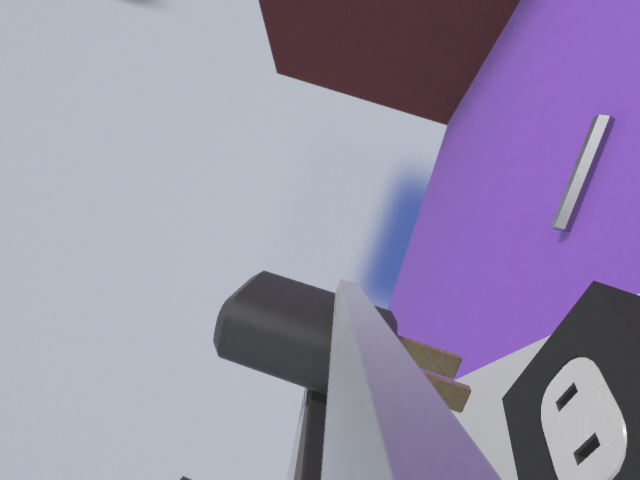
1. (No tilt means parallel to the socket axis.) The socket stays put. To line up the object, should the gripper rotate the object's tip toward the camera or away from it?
Rotate the tip 2° away from the camera.
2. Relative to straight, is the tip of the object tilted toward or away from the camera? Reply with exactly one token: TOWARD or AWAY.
TOWARD
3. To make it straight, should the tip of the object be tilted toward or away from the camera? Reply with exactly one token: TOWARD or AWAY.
AWAY
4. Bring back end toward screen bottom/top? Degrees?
Toward screen top, 2°
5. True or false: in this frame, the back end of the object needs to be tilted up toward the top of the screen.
True
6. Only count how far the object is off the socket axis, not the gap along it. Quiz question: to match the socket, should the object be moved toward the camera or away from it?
Toward it
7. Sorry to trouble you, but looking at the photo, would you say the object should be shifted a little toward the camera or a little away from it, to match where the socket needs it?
toward
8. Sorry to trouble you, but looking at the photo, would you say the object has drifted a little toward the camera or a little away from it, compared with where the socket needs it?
away
